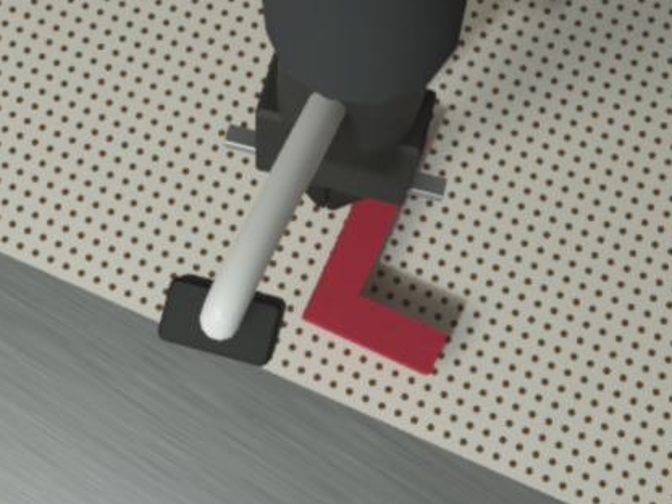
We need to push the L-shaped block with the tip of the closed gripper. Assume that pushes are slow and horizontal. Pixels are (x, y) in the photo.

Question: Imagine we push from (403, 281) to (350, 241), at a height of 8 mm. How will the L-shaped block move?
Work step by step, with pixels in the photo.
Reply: In the photo, it goes mostly left.
The center of mass is at (373, 260).
The push's line passes through the center of mass.
Pushing left, through the center of mass, slides it with almost no turn.
Answer: It slides along with almost no turn.
